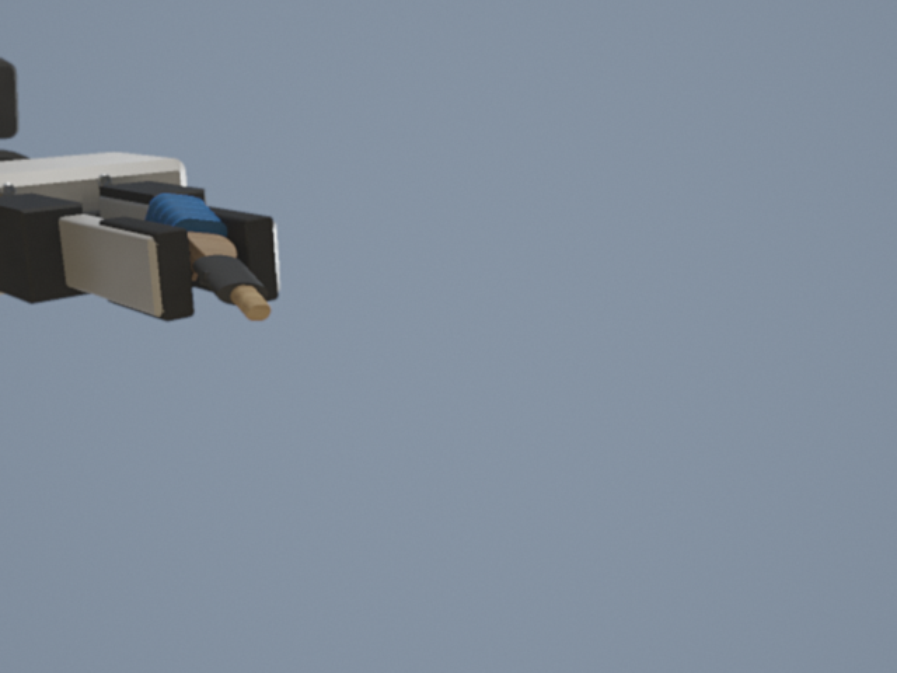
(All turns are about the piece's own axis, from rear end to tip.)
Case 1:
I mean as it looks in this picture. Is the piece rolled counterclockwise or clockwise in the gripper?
clockwise
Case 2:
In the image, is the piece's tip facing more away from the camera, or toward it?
toward
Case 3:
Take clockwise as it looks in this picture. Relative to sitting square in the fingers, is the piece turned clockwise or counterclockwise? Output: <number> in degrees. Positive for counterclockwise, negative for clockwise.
-12
